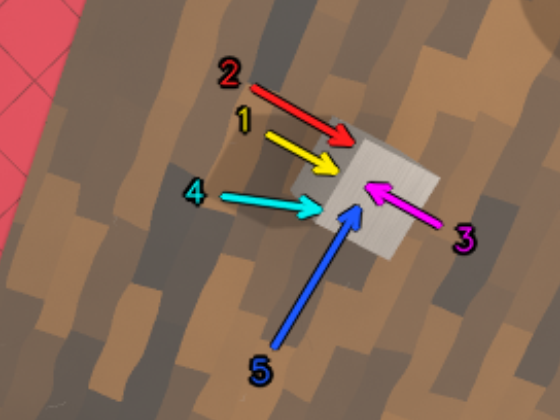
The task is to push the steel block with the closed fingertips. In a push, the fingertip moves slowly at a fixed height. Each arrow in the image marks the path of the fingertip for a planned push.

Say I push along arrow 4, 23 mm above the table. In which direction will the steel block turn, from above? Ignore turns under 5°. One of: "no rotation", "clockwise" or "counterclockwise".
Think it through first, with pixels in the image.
The push goes from (223, 196) to (318, 209).
In the image, it goes mostly right.
The center of mass is at (359, 184). Projected to the push's height, it's at (363, 187).
The push's line passes below the center of mass.
Pushing right, below the center of mass, turns it counterclockwise.
Answer: counterclockwise
